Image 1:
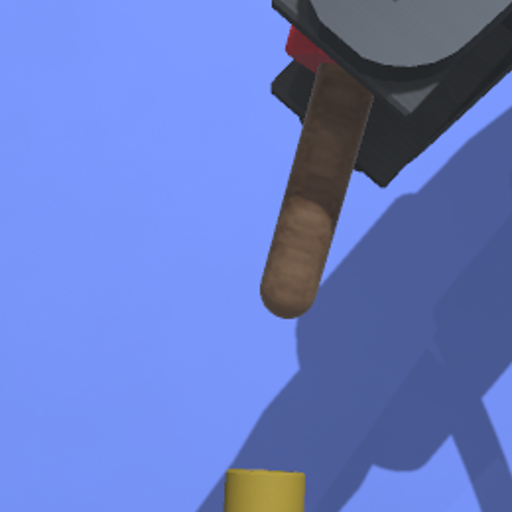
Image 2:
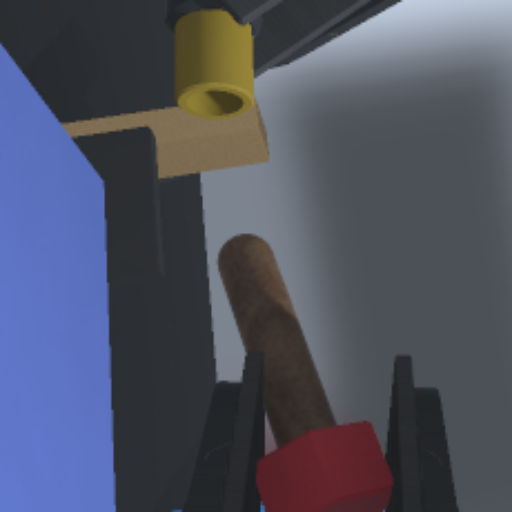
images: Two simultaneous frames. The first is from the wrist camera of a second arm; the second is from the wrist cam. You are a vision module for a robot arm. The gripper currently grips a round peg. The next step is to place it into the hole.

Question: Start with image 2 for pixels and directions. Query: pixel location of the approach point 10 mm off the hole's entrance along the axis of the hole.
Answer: (216, 163)
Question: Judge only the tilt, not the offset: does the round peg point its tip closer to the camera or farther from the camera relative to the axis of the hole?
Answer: Farther
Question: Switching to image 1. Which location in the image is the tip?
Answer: (280, 317)
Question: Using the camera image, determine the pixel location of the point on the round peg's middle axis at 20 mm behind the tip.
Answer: (319, 177)
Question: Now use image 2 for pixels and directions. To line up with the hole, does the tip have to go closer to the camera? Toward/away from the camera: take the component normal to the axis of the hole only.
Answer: No
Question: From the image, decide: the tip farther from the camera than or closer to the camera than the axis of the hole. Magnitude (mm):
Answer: 1 mm closer
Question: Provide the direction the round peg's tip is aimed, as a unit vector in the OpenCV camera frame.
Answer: [-0.37, -0.81, 0.45]
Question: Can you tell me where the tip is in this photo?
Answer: (238, 239)
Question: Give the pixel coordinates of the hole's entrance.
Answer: (215, 103)
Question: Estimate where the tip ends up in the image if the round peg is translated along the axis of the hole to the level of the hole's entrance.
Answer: (234, 99)
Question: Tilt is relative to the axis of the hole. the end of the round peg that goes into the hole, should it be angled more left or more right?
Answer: right
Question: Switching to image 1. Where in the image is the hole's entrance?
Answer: (265, 471)
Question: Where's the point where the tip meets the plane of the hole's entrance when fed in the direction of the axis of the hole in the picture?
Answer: (272, 471)
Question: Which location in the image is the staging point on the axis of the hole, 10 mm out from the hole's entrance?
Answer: (269, 403)
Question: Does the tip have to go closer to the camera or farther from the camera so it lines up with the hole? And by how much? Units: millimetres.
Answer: 3 mm farther
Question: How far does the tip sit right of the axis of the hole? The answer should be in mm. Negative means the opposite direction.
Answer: 1
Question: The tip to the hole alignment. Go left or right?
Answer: Left
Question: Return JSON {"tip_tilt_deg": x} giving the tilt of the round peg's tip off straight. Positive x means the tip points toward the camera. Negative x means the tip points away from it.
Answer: {"tip_tilt_deg": -17}
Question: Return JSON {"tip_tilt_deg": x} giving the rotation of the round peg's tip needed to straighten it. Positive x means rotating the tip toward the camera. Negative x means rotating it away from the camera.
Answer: {"tip_tilt_deg": 17}
